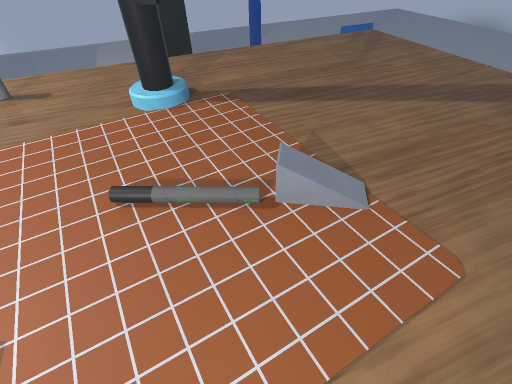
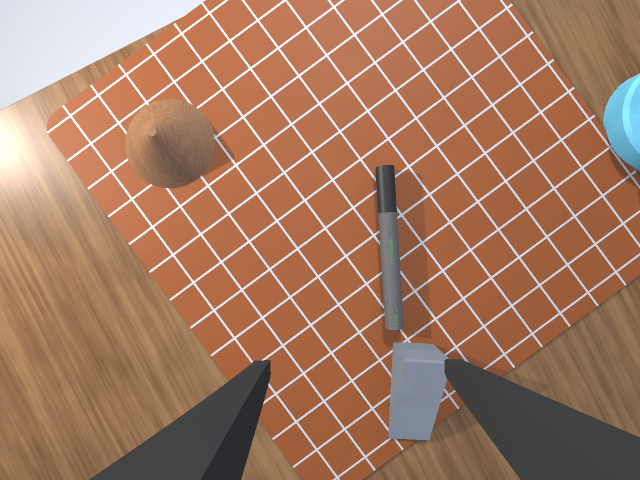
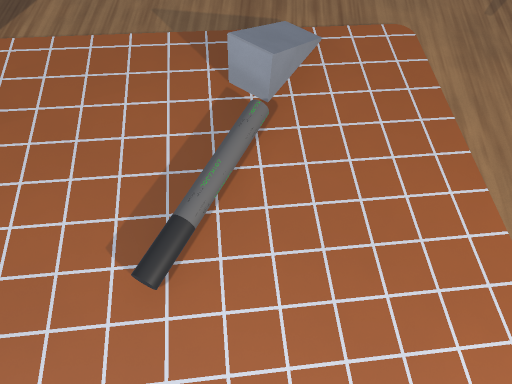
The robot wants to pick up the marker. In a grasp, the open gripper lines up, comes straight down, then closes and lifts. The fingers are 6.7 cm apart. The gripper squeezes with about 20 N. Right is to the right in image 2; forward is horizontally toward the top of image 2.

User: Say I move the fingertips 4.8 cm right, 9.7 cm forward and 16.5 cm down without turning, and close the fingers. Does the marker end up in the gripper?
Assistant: Yes

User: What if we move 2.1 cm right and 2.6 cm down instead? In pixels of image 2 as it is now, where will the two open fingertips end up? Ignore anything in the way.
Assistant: [324, 346] and [469, 345]

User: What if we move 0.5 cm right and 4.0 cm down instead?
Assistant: [291, 338] and [424, 337]

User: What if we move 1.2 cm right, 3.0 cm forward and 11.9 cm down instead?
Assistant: [311, 266] and [402, 265]

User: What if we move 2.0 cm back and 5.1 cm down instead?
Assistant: [284, 370] and [409, 369]

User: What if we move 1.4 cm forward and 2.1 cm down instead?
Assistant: [277, 319] and [427, 318]

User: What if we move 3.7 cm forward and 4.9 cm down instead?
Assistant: [284, 263] and [410, 262]

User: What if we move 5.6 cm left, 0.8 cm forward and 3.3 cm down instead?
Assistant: [165, 325] and [304, 324]

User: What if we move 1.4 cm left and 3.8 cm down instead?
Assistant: [253, 338] and [387, 337]
